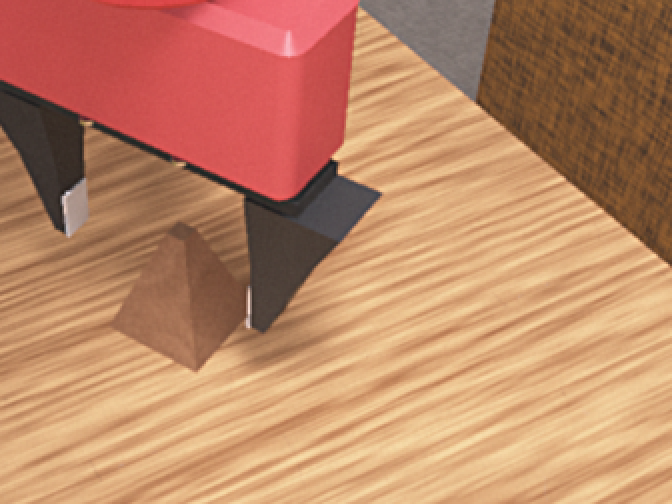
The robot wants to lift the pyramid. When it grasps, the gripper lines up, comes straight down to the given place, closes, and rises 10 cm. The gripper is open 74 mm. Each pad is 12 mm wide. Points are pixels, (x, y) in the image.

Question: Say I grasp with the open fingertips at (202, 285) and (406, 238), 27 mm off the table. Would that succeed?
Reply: No.
